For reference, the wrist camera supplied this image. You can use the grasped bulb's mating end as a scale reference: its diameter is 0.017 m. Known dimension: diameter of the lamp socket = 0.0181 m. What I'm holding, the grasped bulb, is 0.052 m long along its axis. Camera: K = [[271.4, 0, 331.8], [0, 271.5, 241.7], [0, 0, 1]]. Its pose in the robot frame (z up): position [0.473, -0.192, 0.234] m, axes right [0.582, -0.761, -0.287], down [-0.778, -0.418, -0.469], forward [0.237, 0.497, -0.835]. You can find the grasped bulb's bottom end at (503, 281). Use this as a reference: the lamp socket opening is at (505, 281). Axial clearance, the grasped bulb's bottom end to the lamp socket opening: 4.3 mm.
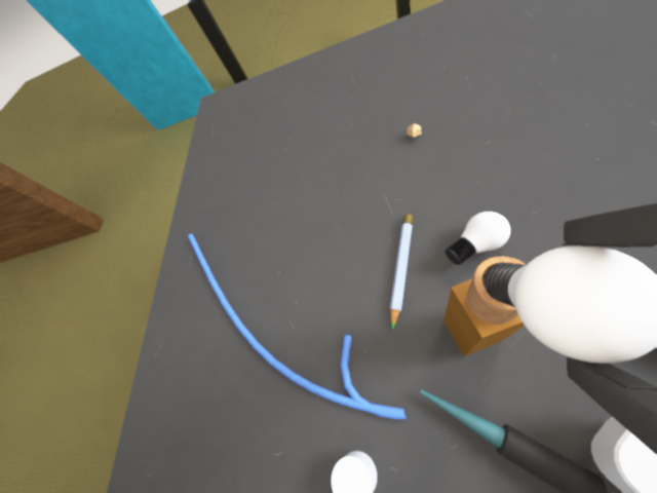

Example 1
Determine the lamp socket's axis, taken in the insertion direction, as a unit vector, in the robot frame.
[0.00, 0.00, -1.00]
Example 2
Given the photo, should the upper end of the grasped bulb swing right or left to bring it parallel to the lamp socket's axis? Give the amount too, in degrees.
left, 13°
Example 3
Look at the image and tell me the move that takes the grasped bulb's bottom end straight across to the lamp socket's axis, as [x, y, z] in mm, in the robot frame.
[2.6, -1.0, 0.0]
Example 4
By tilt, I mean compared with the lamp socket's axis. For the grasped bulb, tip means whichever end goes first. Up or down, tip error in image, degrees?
Up 30°
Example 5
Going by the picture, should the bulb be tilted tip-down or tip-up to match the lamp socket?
tip-down
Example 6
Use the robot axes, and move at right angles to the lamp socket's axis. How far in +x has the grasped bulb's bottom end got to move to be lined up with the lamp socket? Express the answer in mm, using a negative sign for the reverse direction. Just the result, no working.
2.6
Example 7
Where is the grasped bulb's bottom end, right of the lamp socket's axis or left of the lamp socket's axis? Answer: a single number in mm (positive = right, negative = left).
-2.3
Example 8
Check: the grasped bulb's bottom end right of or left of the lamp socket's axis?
left
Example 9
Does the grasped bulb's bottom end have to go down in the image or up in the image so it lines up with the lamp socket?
up
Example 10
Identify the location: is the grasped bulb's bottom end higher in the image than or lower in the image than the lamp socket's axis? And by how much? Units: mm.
lower, 1.5 mm
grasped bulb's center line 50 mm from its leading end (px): (634, 314)
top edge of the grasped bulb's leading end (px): (502, 263)
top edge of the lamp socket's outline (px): (499, 262)
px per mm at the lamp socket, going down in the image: 2.3
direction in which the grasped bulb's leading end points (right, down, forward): [0.02, -0.01, 1.00]
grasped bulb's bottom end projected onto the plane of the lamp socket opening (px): (500, 285)
